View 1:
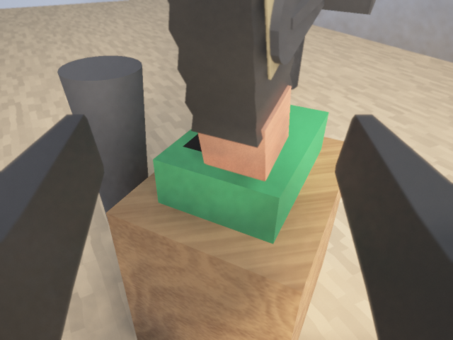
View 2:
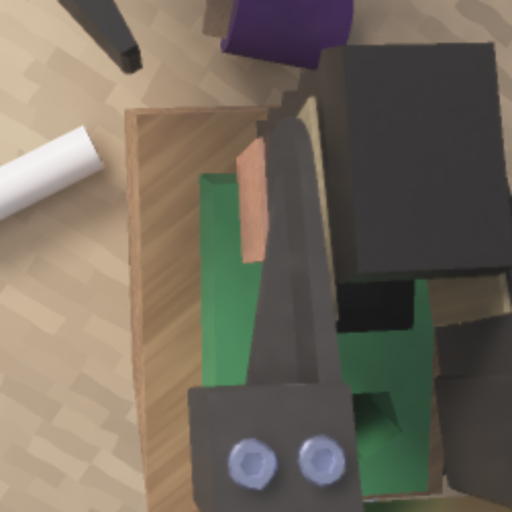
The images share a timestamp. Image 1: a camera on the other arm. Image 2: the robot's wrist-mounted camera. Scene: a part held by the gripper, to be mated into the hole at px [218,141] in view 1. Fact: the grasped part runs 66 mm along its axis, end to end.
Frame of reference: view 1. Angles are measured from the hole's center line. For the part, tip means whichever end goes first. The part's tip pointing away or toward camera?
away
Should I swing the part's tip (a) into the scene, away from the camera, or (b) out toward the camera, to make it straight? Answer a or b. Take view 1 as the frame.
b
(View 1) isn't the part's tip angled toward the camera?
no
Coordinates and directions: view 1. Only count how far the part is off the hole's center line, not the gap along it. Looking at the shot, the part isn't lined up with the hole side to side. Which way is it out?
Right
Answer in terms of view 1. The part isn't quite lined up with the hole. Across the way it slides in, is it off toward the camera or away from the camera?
toward
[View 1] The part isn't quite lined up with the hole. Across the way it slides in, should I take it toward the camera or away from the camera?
away
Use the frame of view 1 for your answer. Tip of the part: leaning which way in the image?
Right
